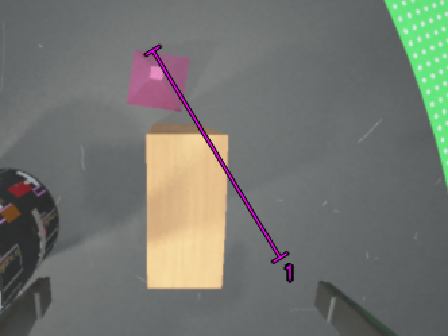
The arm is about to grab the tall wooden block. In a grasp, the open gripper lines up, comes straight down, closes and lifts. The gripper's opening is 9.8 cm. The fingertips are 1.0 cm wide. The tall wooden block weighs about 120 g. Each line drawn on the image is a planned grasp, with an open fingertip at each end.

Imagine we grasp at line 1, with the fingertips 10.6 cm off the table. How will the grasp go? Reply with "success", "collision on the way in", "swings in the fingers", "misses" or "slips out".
slips out
